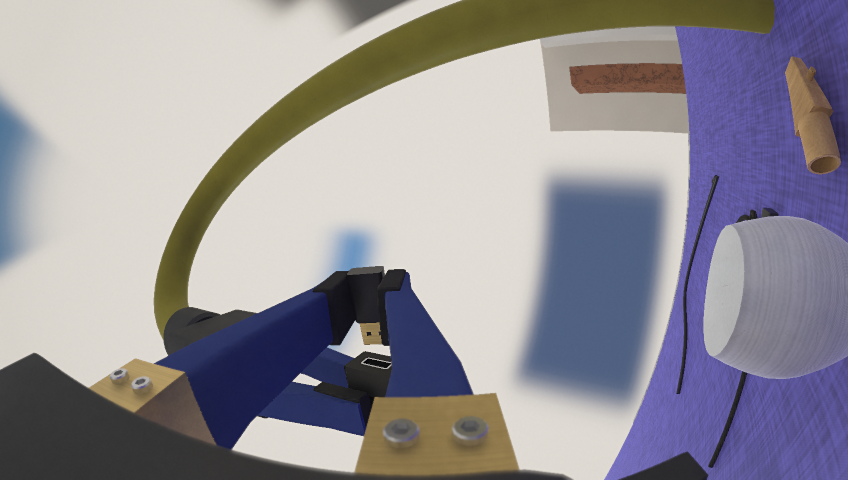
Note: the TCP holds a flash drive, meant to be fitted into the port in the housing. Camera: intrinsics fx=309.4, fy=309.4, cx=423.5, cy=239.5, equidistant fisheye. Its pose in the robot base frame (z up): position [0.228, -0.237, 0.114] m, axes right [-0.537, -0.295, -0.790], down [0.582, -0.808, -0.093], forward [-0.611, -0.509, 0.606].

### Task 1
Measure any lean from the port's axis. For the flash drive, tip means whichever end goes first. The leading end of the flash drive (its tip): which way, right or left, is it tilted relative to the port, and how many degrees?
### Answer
Right, 4°
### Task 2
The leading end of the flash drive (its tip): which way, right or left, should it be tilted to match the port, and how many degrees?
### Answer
Left, 4°
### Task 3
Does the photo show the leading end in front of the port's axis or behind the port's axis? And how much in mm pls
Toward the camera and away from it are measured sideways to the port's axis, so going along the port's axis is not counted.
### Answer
Behind, 2 mm
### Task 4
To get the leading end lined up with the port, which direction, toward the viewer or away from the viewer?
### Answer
Toward
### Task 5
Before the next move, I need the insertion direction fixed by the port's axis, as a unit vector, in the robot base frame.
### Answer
[0.49, -0.87, -0.05]
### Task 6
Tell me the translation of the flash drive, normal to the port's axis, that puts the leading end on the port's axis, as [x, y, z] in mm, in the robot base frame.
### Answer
[2.2, 1.2, -0.7]
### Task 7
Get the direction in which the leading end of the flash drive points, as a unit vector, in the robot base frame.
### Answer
[0.37, -0.93, -0.03]
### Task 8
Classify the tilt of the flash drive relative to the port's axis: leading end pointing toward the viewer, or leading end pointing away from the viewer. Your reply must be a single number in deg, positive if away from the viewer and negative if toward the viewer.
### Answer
6
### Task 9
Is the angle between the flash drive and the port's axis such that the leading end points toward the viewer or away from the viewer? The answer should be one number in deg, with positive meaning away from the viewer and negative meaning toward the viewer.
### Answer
6
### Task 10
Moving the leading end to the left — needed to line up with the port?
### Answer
Yes
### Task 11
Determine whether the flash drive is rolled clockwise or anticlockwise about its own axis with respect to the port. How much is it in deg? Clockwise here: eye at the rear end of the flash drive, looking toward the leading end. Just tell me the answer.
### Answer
Anticlockwise, 21°
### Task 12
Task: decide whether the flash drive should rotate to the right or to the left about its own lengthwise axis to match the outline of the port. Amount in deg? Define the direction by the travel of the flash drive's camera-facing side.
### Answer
Left, 21°
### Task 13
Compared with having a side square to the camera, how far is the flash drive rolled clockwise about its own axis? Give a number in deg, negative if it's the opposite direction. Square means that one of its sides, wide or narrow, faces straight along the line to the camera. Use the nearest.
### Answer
14
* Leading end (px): [377, 342]
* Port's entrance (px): [376, 363]
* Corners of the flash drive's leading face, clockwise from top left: [365, 339], [391, 338], [390, 344], [363, 345]
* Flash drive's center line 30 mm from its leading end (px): [366, 279]
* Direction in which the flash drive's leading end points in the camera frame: [0.10, 0.97, 0.23]
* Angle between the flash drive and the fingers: 85°
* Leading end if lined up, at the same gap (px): [374, 344]
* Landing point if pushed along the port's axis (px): [379, 360]
